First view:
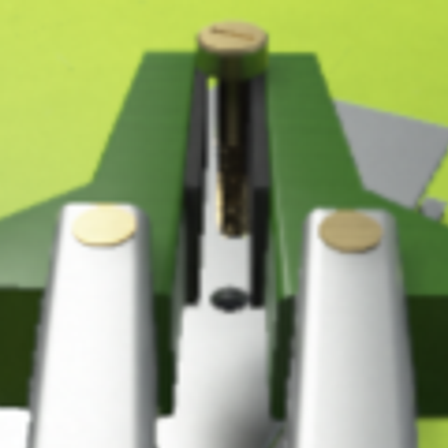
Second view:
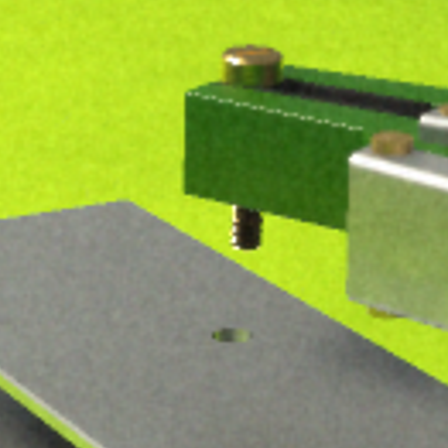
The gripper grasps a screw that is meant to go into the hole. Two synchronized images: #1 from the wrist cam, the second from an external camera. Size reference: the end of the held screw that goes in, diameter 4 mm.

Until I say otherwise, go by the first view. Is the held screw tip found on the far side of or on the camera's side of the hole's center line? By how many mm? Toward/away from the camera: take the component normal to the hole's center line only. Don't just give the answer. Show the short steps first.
The first view: tip at (234, 229), hole at (229, 299)
The second view: tip at (246, 245), hole at (232, 335)
Let g be the gap along the axis, d the offset away from the first view's camera, and s the offset to the right in the first view
s ≈ 0.4 mm
In the first view it looks 8.2 mm out along the axis: 0.76 g + 0.65 d = 8.2
In the second view it looks 1.5 mm across the axis (right is positive): -0.83 d + 0.56 s = 1.5
Solving: g = 12.1 mm, d = -1.5 mm
Answer: Camera's side, 1.5 mm
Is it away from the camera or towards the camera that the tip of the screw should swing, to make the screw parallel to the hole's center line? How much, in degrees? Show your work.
If it were straight, the screw would be seen about 54° from end-on
It's seen about 52° from end-on
Its top leans 54 - 52 = 2° towards the camera, so its tip points away from the camera
Answer: Towards, 2 degrees
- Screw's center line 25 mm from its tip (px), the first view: (231, 35)
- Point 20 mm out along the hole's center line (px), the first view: (232, 165)
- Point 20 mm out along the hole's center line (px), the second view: (235, 183)
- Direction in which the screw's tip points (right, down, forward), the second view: [-0.05, 0.97, 0.24]
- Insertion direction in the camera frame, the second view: [-0.04, 0.98, 0.20]
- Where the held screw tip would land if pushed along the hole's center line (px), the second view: (244, 336)
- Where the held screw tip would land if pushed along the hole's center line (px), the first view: (232, 307)
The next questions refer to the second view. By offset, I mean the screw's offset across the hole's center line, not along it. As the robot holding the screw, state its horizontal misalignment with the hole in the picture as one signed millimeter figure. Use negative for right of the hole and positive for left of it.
-1.5 mm
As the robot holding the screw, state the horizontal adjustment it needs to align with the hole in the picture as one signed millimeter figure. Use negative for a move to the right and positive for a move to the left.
+1.5 mm
